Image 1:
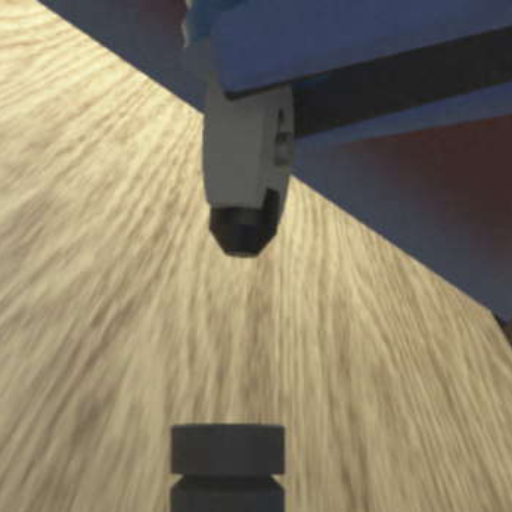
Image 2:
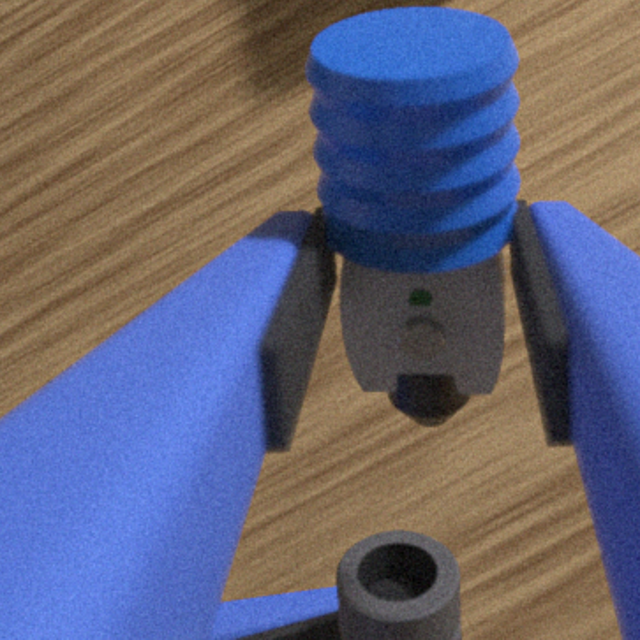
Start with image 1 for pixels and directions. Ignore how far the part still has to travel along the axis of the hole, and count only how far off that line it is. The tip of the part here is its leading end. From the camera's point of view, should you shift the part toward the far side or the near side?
The near side
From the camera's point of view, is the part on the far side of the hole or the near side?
The far side
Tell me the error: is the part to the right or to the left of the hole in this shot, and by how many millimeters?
To the right, 2 millimeters
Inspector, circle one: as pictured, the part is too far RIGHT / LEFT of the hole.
Right
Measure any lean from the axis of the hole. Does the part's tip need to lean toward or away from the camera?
It needs to lean toward the camera.
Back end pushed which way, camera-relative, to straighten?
Away from the camera.
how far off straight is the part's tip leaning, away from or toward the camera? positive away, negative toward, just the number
+2°
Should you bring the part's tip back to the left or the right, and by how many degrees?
The right, 4°
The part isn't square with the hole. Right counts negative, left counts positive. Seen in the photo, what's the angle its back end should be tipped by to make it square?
4°
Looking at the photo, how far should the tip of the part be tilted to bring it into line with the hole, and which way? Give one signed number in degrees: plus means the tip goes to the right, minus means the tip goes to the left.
4°
